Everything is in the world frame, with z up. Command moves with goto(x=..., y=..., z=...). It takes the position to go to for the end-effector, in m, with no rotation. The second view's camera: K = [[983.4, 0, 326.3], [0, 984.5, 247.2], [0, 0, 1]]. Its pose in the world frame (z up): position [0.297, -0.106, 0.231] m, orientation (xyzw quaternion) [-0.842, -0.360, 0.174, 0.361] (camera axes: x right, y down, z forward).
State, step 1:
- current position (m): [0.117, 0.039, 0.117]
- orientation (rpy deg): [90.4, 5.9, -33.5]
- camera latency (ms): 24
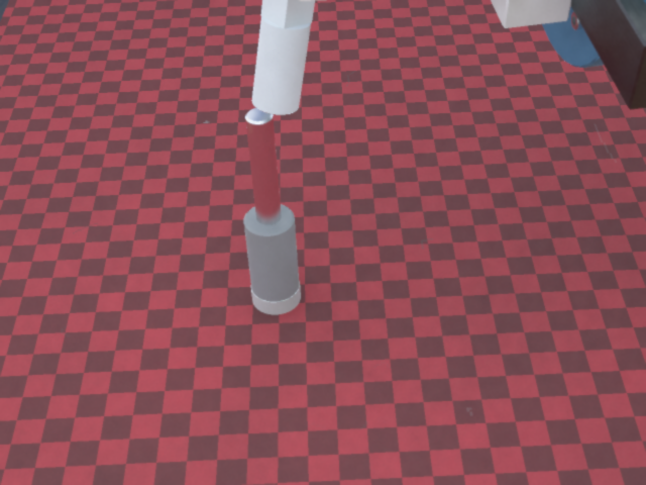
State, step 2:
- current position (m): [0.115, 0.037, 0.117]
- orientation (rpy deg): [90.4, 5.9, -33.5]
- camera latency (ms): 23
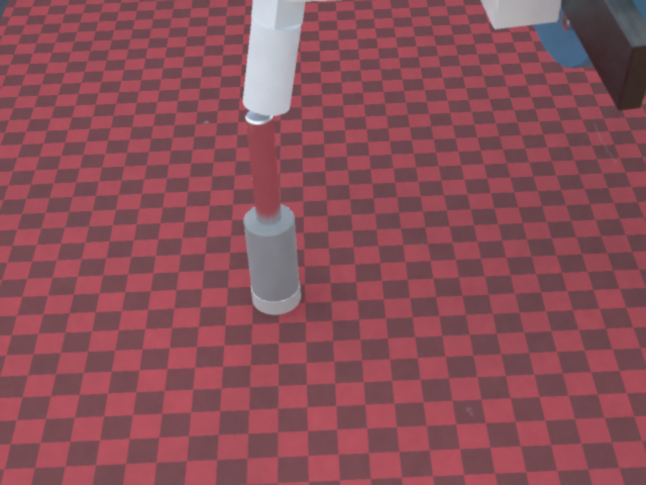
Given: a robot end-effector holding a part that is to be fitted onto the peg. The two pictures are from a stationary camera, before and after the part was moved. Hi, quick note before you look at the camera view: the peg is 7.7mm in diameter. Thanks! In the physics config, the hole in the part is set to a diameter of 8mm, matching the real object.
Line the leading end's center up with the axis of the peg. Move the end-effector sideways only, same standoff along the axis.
goto(x=0.113, y=0.035, z=0.117)
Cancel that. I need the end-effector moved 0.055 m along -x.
goto(x=0.060, y=0.037, z=0.117)
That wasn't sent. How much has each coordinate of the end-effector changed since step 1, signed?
[-0.002, -0.002, 0.000]
